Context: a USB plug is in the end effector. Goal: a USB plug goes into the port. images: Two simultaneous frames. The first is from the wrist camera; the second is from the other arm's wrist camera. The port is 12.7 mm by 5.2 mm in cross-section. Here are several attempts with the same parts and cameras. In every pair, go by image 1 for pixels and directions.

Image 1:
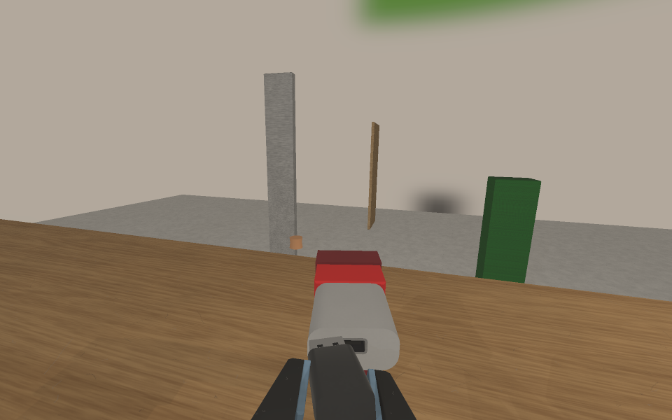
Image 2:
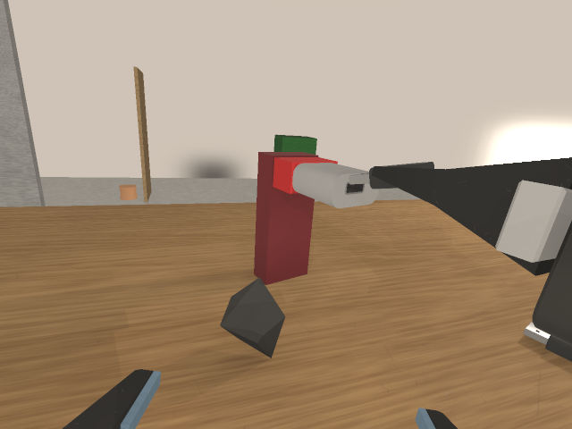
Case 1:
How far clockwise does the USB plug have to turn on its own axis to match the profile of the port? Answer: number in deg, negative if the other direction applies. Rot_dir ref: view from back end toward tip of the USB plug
3
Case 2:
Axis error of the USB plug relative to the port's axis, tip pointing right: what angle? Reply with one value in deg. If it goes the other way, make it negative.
-10
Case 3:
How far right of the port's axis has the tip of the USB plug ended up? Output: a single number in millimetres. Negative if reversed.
-8.6
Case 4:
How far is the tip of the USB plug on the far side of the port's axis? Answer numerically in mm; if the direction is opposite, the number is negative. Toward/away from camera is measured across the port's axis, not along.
-7.0
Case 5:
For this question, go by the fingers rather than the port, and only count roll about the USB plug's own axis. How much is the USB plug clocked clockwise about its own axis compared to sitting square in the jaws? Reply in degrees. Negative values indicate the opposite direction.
-12
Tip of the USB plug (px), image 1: [325, 344]
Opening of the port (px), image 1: [348, 346]
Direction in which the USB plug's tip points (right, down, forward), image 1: [-0.18, 0.03, 0.98]

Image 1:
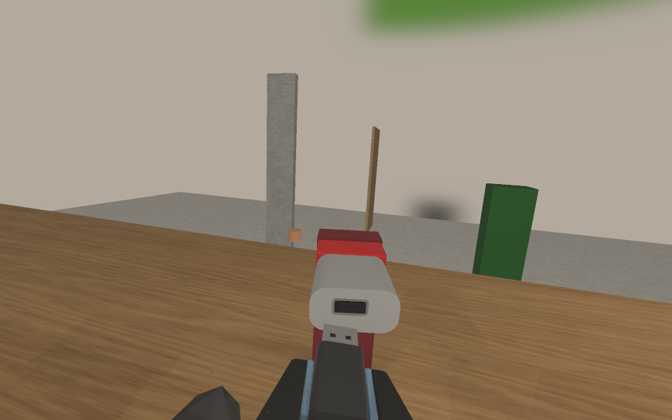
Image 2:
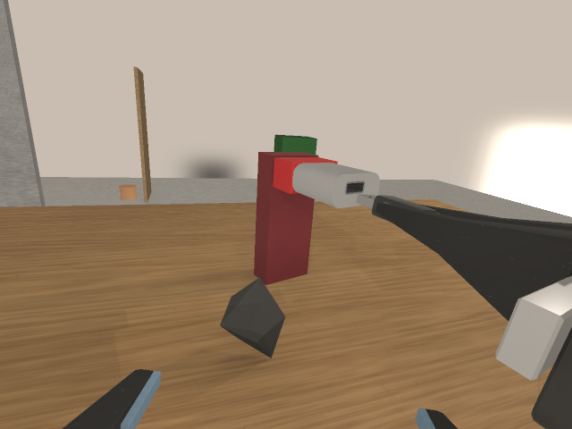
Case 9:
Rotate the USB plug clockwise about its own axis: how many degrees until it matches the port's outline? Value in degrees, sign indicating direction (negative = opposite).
-6
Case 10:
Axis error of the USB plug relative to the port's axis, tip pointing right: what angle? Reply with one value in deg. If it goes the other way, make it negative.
2
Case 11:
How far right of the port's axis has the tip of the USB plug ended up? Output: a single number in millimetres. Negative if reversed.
-4.3
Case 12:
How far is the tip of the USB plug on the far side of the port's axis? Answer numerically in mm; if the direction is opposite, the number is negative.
2.6
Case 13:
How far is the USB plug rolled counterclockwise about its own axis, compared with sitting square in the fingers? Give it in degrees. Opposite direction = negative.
0
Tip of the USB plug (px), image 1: [339, 331]
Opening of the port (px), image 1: [350, 307]
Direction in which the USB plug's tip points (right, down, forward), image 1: [0.03, -0.21, 0.98]

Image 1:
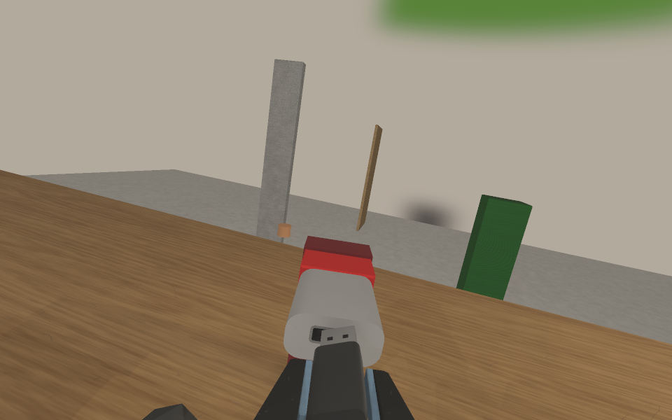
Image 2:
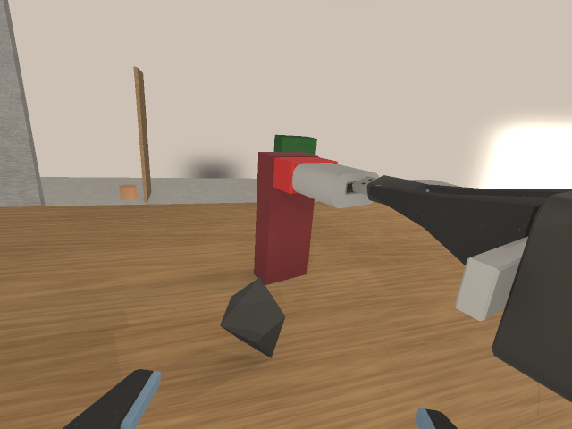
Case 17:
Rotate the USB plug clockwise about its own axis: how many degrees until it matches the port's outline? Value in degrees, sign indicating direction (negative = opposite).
20
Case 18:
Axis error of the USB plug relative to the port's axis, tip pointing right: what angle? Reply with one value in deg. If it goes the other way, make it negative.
1
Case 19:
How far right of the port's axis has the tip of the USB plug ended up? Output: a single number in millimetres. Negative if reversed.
3.4
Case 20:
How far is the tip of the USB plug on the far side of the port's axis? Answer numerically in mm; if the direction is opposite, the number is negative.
-1.7
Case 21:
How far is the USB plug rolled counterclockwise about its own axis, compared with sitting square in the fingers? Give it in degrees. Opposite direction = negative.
20
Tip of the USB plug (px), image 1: [339, 333]
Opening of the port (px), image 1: [329, 336]
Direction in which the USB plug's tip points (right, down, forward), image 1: [0.02, -0.17, 0.98]

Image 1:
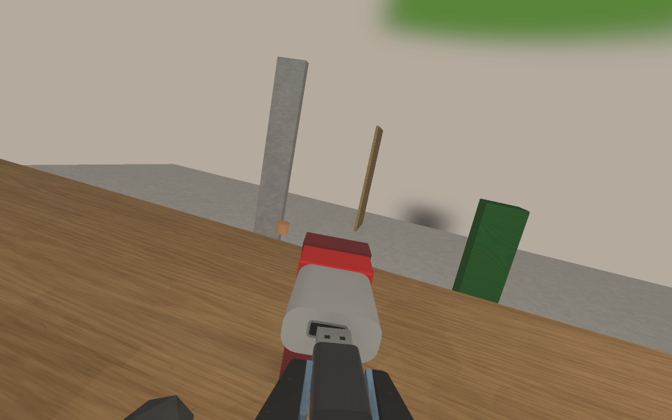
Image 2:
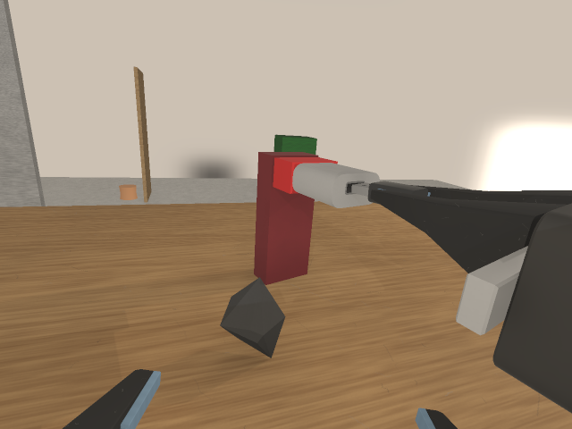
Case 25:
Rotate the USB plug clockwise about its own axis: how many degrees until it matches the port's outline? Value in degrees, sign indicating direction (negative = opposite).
2
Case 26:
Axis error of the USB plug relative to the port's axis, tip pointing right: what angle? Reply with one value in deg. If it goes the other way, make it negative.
-4
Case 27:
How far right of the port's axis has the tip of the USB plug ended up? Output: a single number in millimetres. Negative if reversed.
2.2
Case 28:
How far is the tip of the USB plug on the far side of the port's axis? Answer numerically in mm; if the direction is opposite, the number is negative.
0.3
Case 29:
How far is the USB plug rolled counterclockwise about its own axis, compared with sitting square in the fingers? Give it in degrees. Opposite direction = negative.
0
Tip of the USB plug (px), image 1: [332, 333]
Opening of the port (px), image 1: [327, 331]
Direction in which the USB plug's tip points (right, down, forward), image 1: [-0.07, -0.16, 0.98]

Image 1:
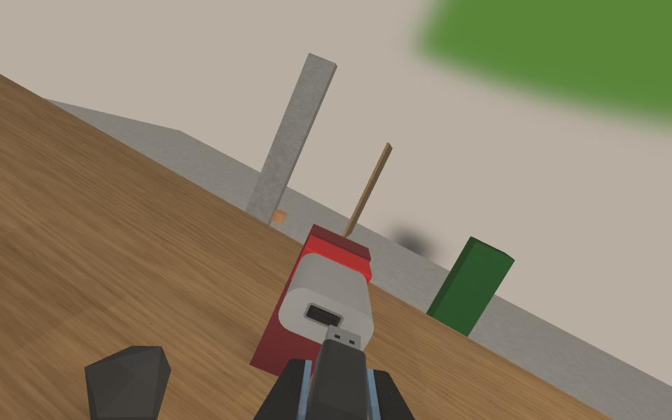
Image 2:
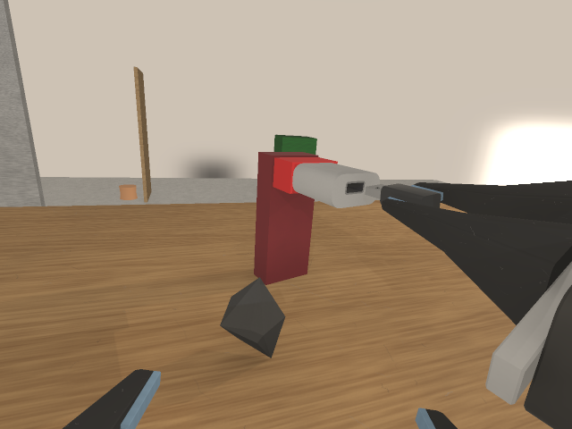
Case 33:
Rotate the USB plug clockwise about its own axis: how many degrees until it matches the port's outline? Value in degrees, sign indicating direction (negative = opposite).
5
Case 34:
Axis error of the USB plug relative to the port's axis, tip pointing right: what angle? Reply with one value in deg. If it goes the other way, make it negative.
3
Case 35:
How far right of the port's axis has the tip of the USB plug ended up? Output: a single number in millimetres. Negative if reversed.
7.8
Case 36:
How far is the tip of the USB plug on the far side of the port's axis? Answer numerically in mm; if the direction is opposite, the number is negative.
3.2
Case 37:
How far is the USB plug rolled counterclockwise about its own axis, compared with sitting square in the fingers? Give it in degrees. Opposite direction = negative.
-11
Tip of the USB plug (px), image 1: [343, 335]
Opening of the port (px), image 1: [323, 316]
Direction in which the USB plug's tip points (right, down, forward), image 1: [0.07, -0.14, 0.99]
